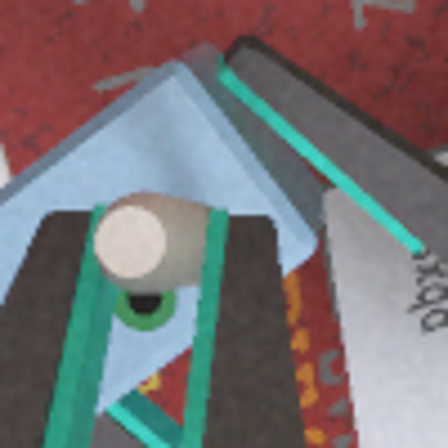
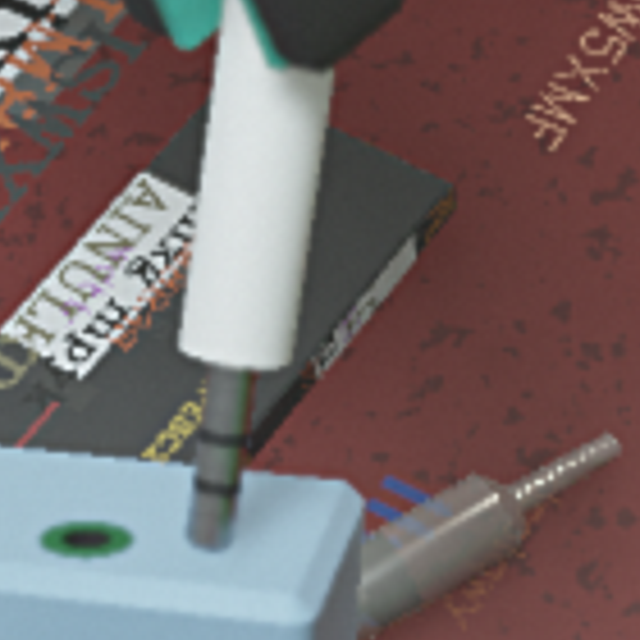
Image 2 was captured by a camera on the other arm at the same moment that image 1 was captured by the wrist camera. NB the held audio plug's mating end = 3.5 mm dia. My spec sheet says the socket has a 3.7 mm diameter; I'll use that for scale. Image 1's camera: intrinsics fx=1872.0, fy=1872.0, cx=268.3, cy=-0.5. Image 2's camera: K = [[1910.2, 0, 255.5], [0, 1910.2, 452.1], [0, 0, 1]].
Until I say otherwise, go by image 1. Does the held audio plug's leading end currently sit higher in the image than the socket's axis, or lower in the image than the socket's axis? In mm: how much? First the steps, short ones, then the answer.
Leading end at (211, 245), socket at (144, 298)
Gap along the axis ≈ 0.4 mm
Pushed straight in, it lands at (211, 244)
Its miss has a component of 54.2 px up in the image
Scale that way ≈ 9.75 px/mm
Offset = 54.2 / 9.75 = 5.6 mm
Final answer: Higher, 5.6 mm

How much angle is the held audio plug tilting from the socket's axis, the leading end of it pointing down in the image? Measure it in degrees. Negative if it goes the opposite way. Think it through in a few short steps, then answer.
Leading end at (211, 245)
50 mm back along its center line: (141, 242)
If it were straight, that would be at (151, 352)
The difference has a component of 107.7 px up in the image
At about 13.22 px/mm, that's 107.7 / 13.22 = 8.1 mm
Its back end leans asin(8.1 / 50) = 9° that way, so its leading end points down in the image
Final answer: +9

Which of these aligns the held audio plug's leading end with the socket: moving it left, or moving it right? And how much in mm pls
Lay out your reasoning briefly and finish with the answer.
Leading end at (211, 245), socket at (144, 298)
Gap along the axis ≈ 0.4 mm
Pushed straight in, it lands at (211, 244)
Its miss has a component of 67.4 px right
Scale that way ≈ 9.75 px/mm
Offset = 67.4 / 9.75 = 6.9 mm
Final answer: Left, 6.9 mm

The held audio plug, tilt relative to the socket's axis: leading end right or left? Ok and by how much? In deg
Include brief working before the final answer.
Leading end at (211, 245)
50 mm back along its center line: (141, 242)
If it were straight, that would be at (151, 352)
The difference has a component of 11.2 px left
At about 13.22 px/mm, that's 11.2 / 13.22 = 0.8 mm
Its back end leans asin(0.8 / 50) = 1° that way, so its leading end points right
Final answer: Right, 1 degree
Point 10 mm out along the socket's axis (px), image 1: (131, 317)
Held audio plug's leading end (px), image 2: (208, 546)
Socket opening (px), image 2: (86, 539)
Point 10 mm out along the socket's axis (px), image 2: (86, 407)
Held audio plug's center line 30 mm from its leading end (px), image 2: (267, 121)
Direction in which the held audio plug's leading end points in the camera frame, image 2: [-0.14, 0.96, 0.23]
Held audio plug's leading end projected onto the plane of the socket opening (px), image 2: (208, 551)

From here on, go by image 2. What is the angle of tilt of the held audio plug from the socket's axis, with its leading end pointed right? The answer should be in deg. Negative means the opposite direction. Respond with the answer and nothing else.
-7

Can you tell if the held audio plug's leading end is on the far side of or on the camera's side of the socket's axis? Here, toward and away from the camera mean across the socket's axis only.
Camera's side

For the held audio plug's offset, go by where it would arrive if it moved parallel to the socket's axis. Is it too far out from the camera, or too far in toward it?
Too far in toward the camera, 2.0 mm.

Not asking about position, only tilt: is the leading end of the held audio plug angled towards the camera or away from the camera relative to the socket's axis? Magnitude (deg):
Towards, 7 degrees

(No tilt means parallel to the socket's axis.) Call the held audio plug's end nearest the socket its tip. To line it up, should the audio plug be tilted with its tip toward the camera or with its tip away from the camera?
Tilt it 7° with its tip away from the camera.
